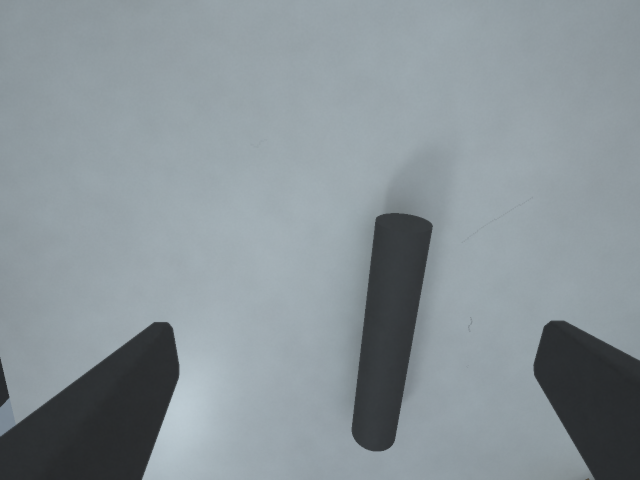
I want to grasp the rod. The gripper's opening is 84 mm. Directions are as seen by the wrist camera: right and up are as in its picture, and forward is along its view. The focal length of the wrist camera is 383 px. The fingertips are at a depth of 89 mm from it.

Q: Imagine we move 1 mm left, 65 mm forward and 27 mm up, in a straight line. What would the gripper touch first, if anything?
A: Nothing

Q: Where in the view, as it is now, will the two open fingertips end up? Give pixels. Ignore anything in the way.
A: (235, 234) and (444, 234)

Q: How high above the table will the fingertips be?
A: 27 mm

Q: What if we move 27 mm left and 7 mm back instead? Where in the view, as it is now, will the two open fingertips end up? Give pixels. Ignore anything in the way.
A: (38, 357) and (432, 355)

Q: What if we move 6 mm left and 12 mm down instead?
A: (152, 400) and (514, 398)

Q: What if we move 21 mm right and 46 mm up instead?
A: (267, 150) and (627, 150)
